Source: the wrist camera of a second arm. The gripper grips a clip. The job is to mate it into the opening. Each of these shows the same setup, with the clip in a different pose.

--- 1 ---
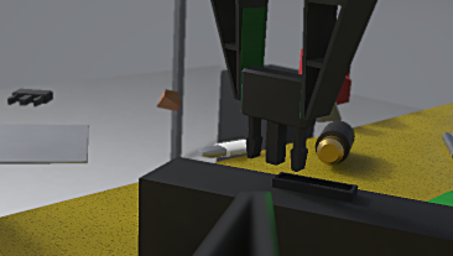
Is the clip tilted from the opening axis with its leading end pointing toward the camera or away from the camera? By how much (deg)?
Away, 2 degrees

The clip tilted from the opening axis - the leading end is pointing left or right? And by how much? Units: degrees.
Right, 2 degrees

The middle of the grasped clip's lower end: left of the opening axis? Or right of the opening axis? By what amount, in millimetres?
Left, 16.3 mm

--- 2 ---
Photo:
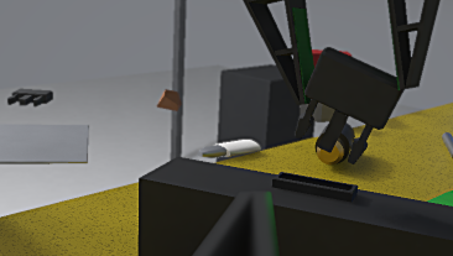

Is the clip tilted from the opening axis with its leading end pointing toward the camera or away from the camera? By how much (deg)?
Away, 14 degrees

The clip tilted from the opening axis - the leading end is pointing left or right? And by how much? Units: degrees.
Left, 17 degrees

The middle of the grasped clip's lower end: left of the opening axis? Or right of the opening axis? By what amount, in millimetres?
Right, 2.5 mm

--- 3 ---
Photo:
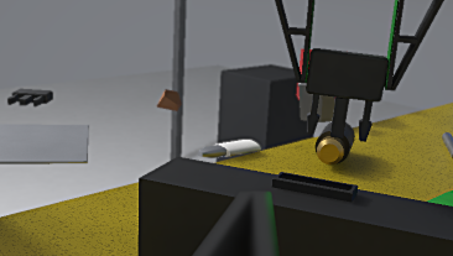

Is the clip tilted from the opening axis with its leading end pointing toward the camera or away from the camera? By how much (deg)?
Toward, 2 degrees

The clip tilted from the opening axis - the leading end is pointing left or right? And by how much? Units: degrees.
Left, 2 degrees

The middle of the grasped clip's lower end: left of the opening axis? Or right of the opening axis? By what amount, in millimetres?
Right, 6.5 mm

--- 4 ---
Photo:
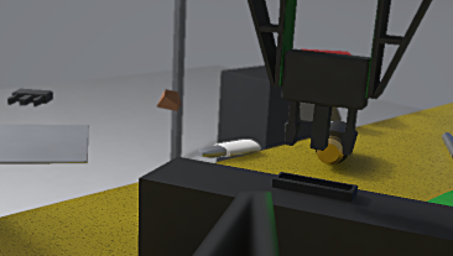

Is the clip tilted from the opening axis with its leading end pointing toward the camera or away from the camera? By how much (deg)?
0 degrees

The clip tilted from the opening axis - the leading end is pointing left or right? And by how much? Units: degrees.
0 degrees

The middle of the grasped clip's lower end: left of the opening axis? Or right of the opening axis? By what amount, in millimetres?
0.0 mm

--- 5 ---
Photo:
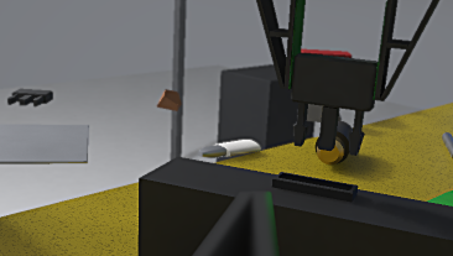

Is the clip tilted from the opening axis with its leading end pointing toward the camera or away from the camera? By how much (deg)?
Toward, 1 degree

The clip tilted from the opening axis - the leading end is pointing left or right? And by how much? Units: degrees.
Left, 1 degree

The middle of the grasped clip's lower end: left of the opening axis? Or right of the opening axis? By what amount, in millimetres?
Right, 2.8 mm

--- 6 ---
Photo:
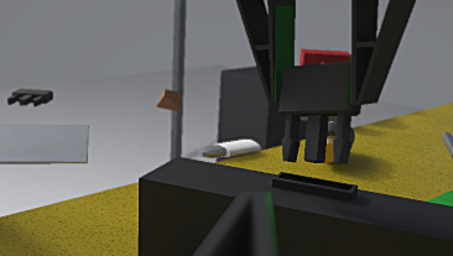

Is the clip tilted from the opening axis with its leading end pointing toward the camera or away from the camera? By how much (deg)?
Toward, 21 degrees

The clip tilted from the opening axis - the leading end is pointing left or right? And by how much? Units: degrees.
Right, 1 degree

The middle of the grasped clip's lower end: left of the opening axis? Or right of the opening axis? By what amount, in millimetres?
Left, 1.2 mm

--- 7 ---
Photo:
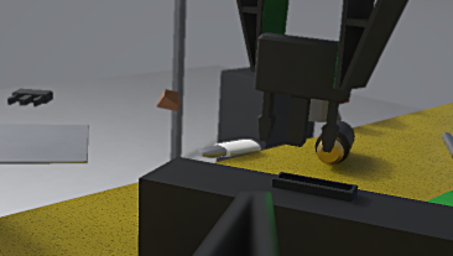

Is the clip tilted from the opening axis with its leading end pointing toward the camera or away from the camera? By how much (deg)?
Away, 3 degrees

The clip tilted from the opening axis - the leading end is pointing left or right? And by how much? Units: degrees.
Left, 1 degree

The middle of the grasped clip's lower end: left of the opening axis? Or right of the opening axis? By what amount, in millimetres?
Left, 8.3 mm

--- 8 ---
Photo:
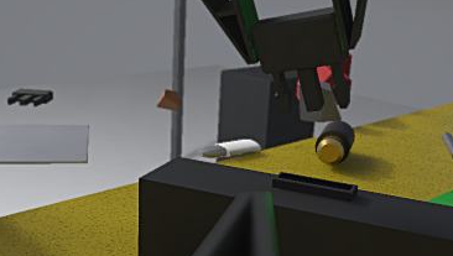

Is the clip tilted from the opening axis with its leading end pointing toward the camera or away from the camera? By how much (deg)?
Away, 13 degrees

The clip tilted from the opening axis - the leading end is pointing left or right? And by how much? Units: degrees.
Right, 18 degrees

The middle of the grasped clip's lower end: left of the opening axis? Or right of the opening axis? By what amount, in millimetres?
Left, 2.6 mm
